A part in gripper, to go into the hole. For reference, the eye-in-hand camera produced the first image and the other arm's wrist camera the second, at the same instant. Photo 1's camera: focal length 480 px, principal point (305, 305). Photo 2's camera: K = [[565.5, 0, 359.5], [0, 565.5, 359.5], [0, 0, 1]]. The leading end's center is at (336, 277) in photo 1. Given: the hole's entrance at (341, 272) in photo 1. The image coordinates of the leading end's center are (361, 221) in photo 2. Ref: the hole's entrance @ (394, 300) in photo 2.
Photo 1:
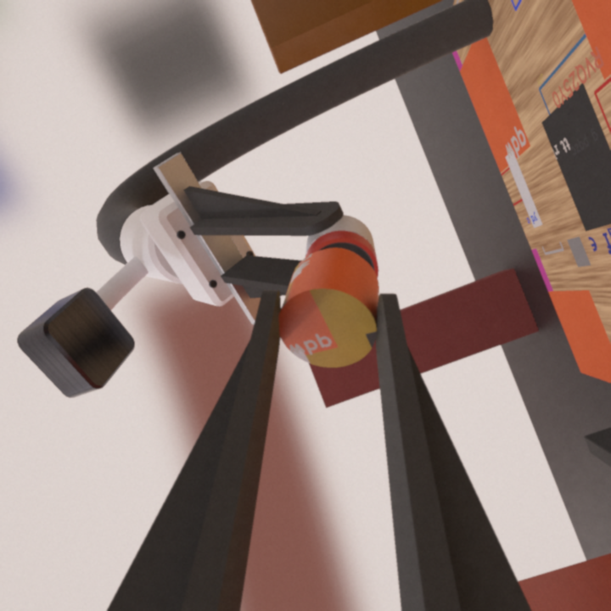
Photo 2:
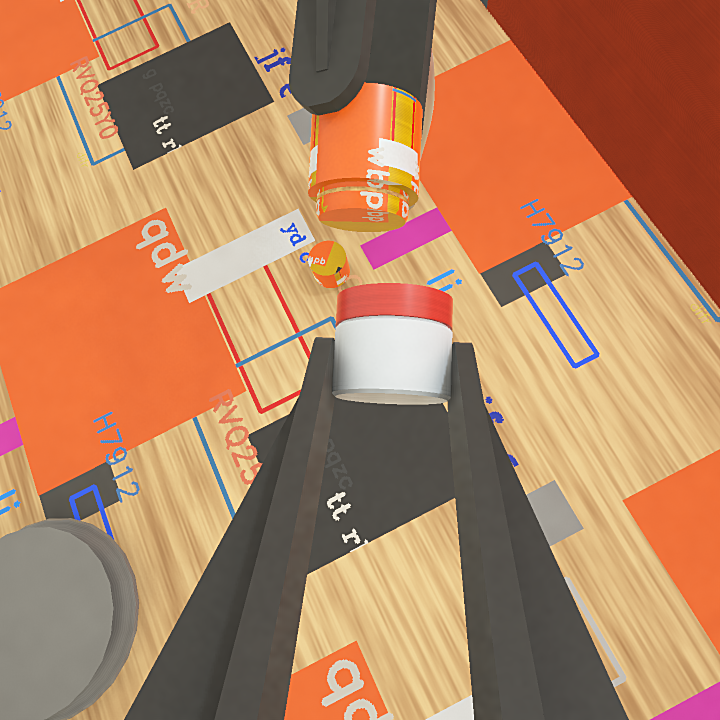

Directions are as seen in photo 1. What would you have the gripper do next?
Swing the part's rear end 7° right and 3° to the near side, pivoting on its leading end. Shift the part 1.5 mm right and 9.1 mm to the far side. Then slide it straight in.

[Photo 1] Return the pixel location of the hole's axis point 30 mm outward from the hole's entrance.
(343, 316)

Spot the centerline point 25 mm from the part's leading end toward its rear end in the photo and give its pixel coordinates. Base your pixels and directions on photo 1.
(327, 323)

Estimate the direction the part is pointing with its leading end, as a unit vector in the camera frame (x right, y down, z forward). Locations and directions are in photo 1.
[0.16, -0.57, 0.81]

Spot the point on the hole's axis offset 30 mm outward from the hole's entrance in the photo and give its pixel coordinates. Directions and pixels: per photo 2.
(399, 183)

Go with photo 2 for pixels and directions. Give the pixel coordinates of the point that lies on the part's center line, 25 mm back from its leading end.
(366, 122)

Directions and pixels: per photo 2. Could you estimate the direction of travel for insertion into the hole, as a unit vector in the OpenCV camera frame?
[-0.05, 0.99, -0.16]

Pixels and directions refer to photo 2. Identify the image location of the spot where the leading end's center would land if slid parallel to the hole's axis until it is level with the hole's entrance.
(358, 300)

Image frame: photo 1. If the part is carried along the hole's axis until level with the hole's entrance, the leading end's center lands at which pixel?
(336, 250)
